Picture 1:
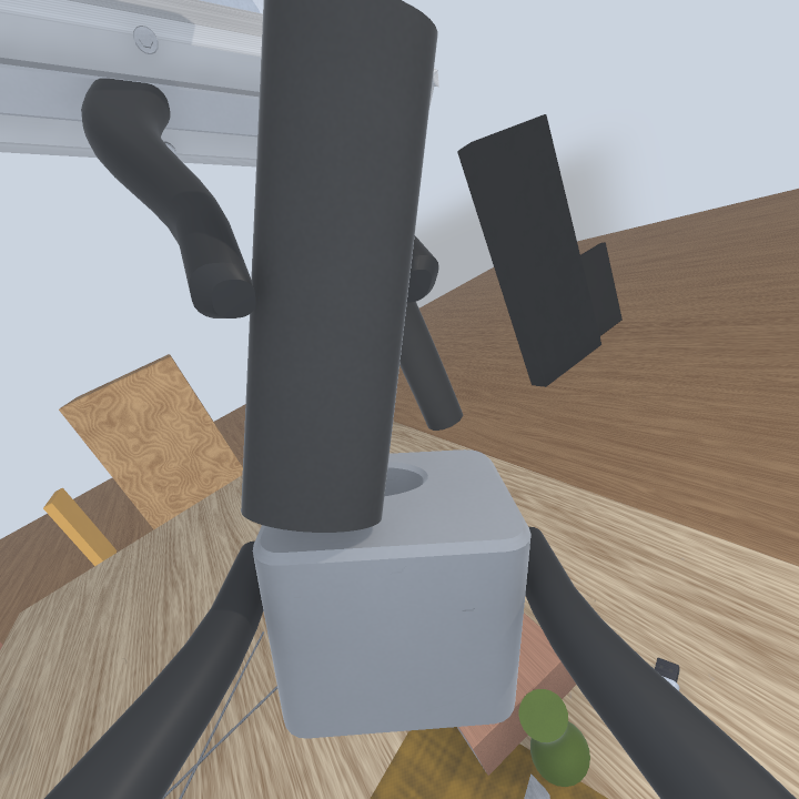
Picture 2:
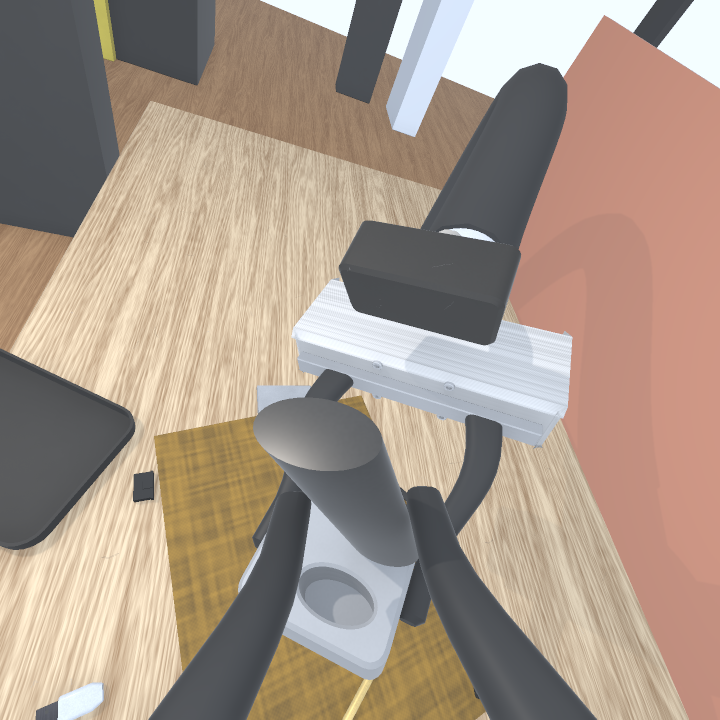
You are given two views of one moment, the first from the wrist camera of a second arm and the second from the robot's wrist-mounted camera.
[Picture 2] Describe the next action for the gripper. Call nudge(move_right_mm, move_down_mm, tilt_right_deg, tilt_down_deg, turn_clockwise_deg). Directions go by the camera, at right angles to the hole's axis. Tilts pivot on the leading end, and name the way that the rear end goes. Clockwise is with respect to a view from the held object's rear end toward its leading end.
nudge(-14.7, 13.1, 11, -4, 2)
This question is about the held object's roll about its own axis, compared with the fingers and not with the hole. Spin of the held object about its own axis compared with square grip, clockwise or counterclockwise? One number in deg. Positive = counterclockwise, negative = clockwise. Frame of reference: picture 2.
-22
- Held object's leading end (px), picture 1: (313, 513)
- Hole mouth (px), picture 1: (367, 478)
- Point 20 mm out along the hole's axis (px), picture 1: (361, 389)
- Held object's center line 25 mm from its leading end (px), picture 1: (325, 367)
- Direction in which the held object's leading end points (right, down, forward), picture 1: [-0.11, 0.98, 0.19]
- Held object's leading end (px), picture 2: (383, 541)
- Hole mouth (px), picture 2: (335, 593)
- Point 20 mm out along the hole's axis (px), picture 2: (330, 575)
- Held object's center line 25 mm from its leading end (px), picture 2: (368, 517)
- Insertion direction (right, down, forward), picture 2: [0.01, 0.69, 0.72]
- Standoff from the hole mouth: 4 mm
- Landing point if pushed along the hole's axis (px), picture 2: (383, 546)
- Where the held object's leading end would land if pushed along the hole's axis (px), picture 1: (315, 534)
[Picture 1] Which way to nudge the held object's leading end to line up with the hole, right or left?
Right
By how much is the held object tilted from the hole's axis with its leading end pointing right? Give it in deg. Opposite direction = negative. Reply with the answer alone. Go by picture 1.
-10
